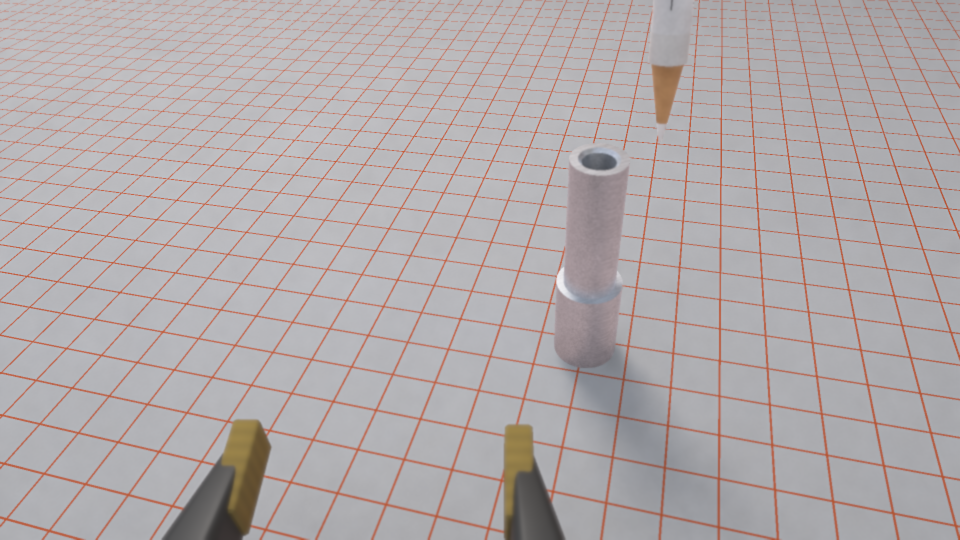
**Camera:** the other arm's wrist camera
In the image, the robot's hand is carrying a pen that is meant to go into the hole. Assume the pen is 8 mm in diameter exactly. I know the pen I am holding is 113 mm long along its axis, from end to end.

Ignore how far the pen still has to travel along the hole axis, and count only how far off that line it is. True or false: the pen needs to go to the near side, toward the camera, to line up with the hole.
False

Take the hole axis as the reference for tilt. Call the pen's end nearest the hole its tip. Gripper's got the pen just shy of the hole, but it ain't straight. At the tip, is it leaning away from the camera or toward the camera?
Toward

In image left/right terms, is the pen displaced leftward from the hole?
No

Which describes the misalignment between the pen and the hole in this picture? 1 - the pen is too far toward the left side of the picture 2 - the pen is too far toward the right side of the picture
2

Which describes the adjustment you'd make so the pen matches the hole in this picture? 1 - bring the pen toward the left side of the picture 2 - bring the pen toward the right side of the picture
1

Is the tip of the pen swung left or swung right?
It's swung right.
